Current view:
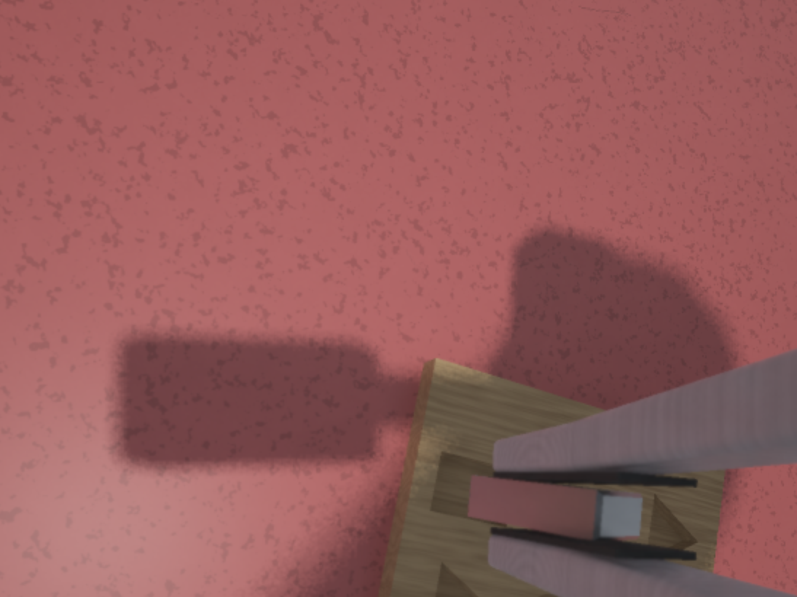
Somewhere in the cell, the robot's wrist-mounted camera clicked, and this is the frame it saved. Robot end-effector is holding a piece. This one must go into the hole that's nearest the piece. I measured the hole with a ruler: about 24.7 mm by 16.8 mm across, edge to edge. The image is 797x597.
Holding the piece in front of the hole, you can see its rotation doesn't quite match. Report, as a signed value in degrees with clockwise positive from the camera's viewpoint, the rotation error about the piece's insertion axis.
-8.0 degrees
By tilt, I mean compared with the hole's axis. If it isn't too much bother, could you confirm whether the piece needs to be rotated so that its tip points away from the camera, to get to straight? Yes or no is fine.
Yes
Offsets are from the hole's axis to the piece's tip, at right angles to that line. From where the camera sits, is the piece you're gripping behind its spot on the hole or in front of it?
In front
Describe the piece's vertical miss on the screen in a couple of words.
Too far down
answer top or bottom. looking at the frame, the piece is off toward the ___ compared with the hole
bottom
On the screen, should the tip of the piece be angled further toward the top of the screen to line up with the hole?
No
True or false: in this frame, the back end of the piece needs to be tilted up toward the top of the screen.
True
